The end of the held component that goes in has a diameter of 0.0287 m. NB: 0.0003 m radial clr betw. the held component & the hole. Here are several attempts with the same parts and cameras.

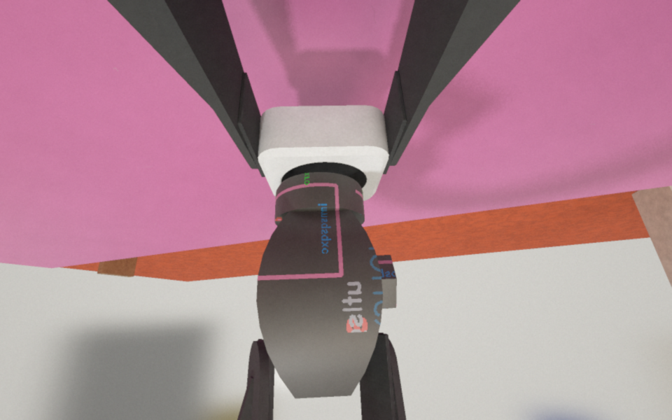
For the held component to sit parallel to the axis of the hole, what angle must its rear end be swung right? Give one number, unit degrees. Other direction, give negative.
0.0

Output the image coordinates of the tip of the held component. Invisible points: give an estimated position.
(319, 191)

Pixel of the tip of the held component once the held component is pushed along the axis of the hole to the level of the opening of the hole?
(319, 181)

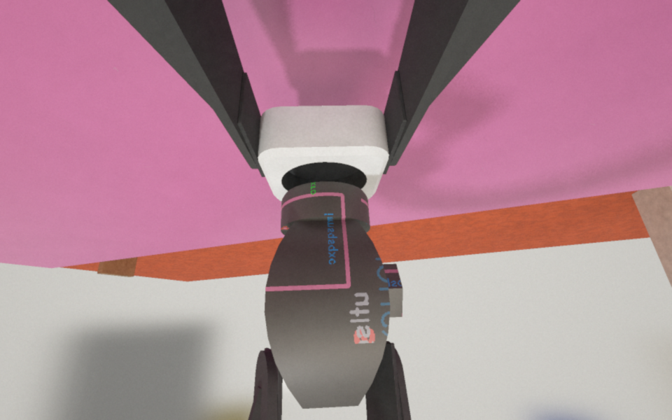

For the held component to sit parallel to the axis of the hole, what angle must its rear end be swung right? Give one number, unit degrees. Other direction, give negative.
0.0

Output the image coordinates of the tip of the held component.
(324, 199)

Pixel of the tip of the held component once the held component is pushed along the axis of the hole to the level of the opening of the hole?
(324, 183)

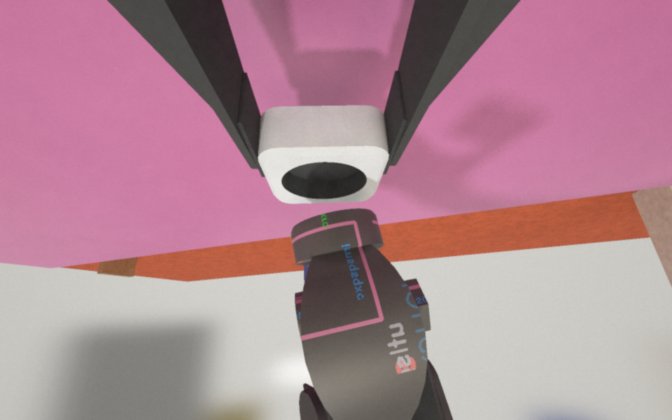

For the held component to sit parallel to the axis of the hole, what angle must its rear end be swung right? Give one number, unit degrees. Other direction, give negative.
-10.0

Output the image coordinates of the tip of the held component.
(333, 222)

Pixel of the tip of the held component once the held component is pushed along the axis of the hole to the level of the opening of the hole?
(331, 184)

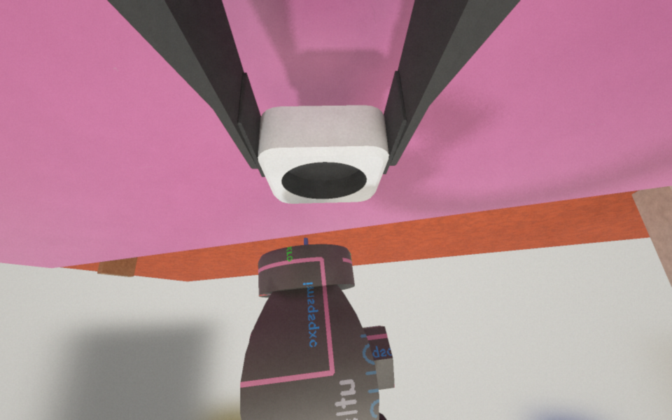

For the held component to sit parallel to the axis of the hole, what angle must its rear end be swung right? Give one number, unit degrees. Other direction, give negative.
-4.1

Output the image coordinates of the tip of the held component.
(305, 255)

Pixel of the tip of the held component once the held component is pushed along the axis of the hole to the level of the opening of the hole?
(305, 184)

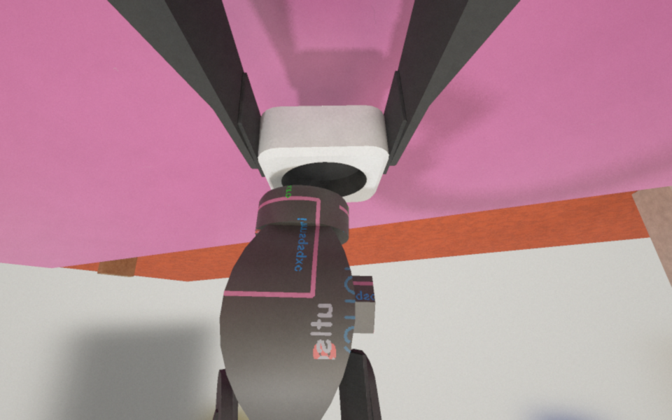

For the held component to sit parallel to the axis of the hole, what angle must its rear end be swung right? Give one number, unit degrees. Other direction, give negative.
3.7

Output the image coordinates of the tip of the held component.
(304, 204)

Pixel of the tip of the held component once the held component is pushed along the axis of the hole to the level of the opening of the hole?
(304, 180)

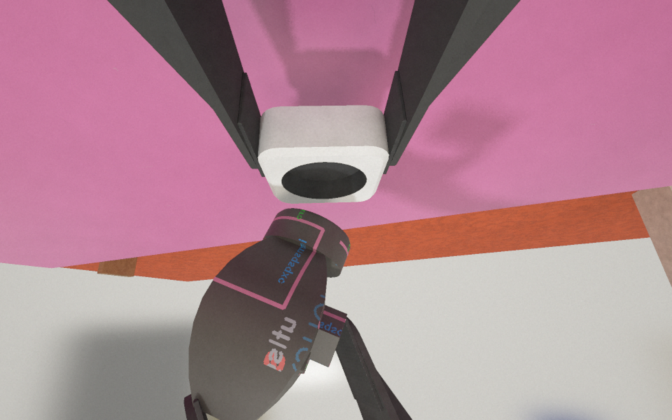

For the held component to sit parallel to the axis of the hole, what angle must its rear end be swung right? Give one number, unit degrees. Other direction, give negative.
23.6

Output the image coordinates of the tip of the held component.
(314, 230)

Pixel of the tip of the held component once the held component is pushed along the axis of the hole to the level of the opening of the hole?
(313, 194)

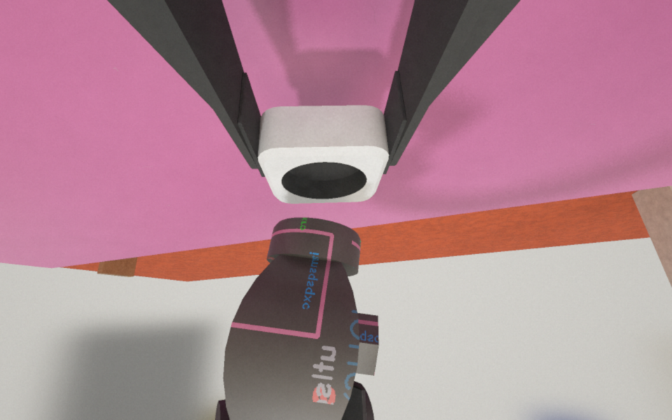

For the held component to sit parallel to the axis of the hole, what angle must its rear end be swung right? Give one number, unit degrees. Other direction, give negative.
9.6

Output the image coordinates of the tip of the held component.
(317, 233)

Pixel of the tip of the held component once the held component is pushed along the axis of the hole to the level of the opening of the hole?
(317, 185)
